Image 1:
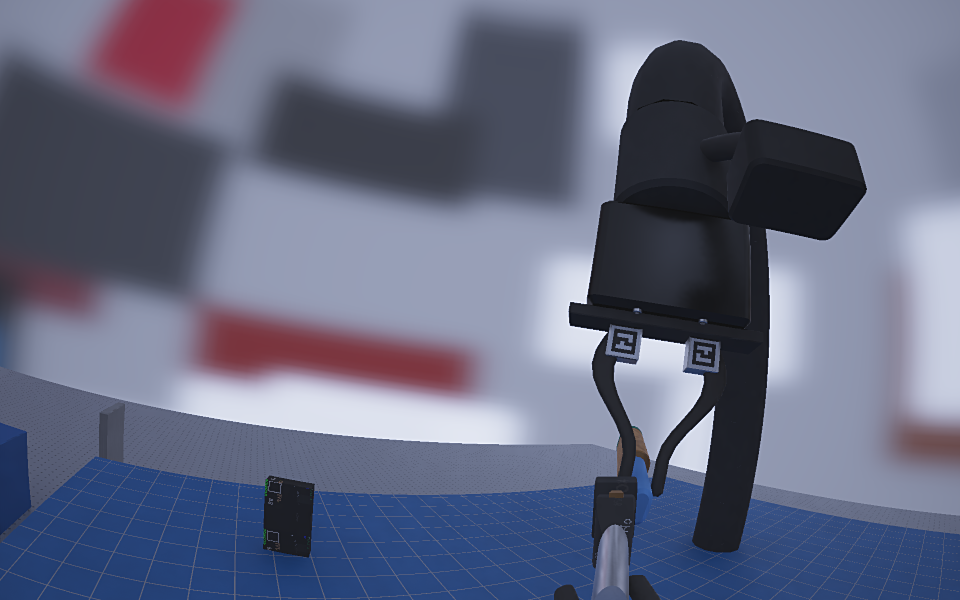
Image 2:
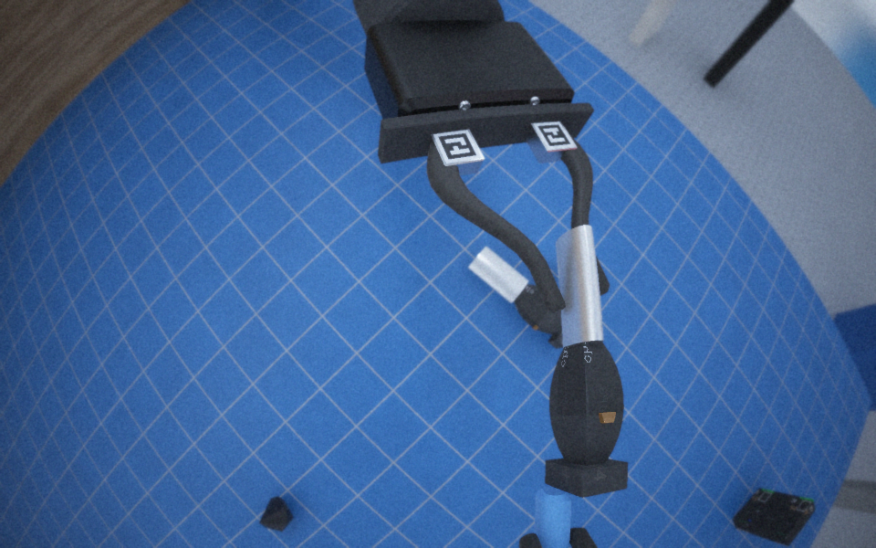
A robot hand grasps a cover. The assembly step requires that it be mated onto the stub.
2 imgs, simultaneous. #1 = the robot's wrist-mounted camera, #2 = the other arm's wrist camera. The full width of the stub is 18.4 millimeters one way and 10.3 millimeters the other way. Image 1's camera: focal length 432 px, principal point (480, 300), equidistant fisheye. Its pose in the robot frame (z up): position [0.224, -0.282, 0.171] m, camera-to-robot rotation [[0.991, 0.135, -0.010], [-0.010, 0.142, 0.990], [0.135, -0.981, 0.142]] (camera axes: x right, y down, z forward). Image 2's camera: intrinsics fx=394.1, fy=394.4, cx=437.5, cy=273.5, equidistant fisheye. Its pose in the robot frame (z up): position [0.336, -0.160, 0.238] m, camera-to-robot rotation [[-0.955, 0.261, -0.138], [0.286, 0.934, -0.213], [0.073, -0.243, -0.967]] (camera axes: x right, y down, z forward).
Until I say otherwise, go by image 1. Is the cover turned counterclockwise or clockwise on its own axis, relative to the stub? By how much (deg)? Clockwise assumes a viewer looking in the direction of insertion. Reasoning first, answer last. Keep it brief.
Across its leading end, its midline runs from (594, 503) to (635, 504)
Matched to the stub, that would run from (595, 499) to (634, 509)
So it's rolled about 15° counterclockwise
=> 15° counterclockwise

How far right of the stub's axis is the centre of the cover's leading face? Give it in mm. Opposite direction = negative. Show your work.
Leading end at (614, 504), stub at (638, 508)
Gap along the axis ≈ 0.1 mm
Pushed straight on, it lands at (614, 504)
Its miss has a component of 24.0 px left
Scale that way ≈ 2.26 px/mm
Offset = 24.0 / 2.26 = 10.6 mm
=> -10.6

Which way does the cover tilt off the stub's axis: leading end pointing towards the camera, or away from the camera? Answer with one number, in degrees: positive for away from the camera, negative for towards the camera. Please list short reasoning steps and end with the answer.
If it were straight, the cover would be seen about 20° from end-on
It's seen about 20° from end-on
Its tail end leans 20 - 20 = 0°
=> 0

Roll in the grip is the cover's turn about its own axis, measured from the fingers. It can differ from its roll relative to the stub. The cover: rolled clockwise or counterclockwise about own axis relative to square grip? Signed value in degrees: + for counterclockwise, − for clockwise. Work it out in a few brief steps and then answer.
Across its leading end, its midline runs from (594, 503) to (635, 504)
Square in the fingers, that would run from (594, 504) to (635, 504)
So it's rolled about 1° clockwise
=> -1

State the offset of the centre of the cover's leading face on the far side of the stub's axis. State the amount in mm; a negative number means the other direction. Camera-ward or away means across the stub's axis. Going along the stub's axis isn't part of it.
-3.2
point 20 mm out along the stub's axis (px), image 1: (641, 525)
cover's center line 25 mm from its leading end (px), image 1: (614, 525)
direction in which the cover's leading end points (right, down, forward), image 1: [0.30, 0.11, 0.95]
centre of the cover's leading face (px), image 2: (584, 486)
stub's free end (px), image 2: (553, 490)
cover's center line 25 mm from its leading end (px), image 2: (585, 415)
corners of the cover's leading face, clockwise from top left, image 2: (543, 483), (586, 477), (628, 488), (581, 498)
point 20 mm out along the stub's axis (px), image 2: (554, 432)
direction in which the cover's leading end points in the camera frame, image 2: [-0.01, 0.95, -0.31]
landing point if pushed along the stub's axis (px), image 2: (584, 487)
